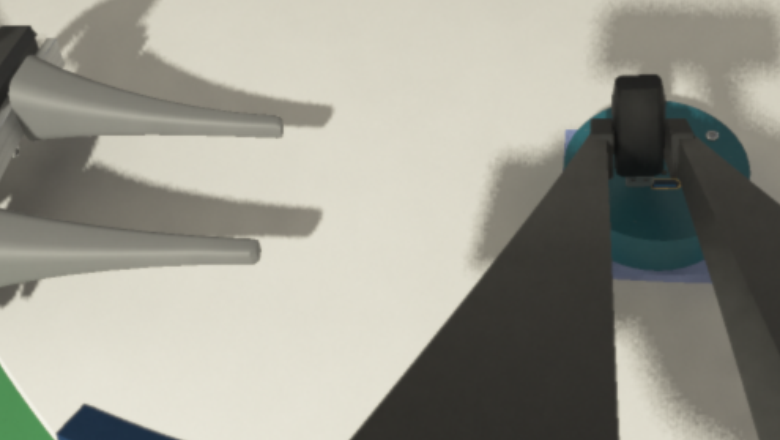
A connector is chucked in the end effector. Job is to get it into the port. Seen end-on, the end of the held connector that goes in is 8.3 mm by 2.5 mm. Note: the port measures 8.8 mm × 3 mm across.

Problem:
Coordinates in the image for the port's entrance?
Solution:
(665, 183)
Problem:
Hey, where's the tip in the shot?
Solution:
(639, 183)
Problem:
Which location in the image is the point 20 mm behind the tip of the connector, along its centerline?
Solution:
(639, 137)
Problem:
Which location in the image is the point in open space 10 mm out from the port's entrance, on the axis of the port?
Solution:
(668, 161)
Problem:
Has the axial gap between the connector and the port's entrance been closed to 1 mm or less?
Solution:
Yes
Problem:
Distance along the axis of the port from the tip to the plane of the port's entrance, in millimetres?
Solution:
0.4 mm
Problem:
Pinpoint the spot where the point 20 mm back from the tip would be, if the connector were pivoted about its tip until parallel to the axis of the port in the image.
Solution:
(643, 136)
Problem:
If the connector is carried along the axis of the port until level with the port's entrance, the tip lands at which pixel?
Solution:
(639, 184)
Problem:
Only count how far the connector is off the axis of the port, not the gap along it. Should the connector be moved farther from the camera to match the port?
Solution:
Yes
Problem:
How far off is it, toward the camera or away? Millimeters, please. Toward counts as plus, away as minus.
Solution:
+1.3 mm
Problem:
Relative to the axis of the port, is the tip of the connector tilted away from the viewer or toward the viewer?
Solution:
Away
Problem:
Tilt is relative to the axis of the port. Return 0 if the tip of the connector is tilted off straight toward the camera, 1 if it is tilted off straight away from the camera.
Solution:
1
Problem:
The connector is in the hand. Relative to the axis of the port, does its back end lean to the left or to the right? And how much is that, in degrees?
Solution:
Left, 3°
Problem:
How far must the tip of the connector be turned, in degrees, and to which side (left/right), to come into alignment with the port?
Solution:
3 degrees, left
